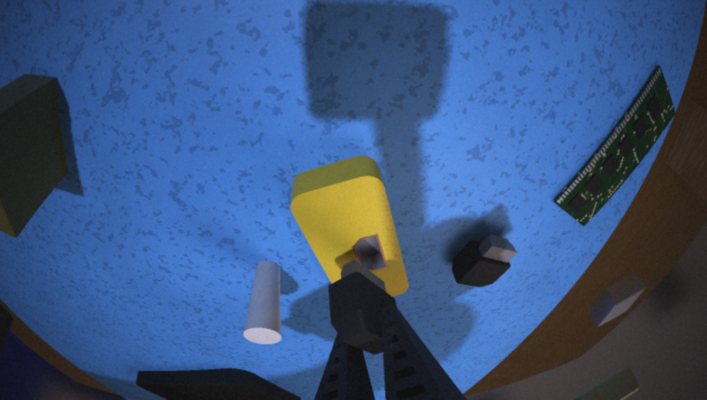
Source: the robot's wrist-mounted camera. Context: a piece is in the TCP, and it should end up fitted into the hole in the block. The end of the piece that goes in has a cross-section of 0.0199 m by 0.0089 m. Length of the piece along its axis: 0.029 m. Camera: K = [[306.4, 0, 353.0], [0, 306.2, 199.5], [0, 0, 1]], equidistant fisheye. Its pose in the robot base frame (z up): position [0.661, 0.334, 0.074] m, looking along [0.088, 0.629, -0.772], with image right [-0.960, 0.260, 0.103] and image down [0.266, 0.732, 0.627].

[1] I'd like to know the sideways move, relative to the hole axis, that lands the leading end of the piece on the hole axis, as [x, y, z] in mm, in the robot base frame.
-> [-4.8, 0.3, 0.0]

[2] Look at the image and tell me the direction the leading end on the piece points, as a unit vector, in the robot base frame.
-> [0.00, 0.00, -1.00]

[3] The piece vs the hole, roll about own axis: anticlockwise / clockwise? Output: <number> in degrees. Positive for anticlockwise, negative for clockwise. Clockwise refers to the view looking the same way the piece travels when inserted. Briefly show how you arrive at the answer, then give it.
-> Across its leading end, its midline runs from x=351, y=280 to x=370, y=270
Matched to the hole, that would run from x=349, y=278 to x=371, y=272
So it's rolled about 21° anticlockwise
Answer: 21

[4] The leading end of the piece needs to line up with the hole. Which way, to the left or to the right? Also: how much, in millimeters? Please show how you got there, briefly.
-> Leading end at x=360, y=275, hole at x=369, y=255
Gap along the axis ≈ 9.0 mm
Pushed straight in, it lands at x=358, y=257
Its miss has a component of 12.0 px to the left
Scale that way ≈ 2.48 px/mm
Offset = 12.0 / 2.48 = 4.8 mm
Answer: 4.8 mm right

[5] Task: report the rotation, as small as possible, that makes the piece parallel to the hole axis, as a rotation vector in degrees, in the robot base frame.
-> [0, 0, 0]

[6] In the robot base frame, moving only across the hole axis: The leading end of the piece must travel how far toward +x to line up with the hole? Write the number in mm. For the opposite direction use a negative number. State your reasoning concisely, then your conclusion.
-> Move to the right ≈ 4.8 mm, along [-0.99, 0.13, 0.00]
Move away from the viewer ≈ -0.4 mm, along [0.13, 0.99, 0.00]
x: 4.8 × -0.99 + -0.4 × 0.13 = -4.8 mm
Answer: -4.8

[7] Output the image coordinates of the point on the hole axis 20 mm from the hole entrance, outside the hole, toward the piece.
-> x=377, y=296

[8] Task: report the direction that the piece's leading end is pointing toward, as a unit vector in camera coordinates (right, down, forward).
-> [-0.10, -0.63, 0.77]

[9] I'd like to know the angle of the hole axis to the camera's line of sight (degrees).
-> 50

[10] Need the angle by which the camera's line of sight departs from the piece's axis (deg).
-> 54

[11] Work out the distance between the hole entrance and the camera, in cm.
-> 12.4 cm

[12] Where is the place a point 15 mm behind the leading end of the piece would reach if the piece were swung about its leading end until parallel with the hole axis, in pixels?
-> x=365, y=308
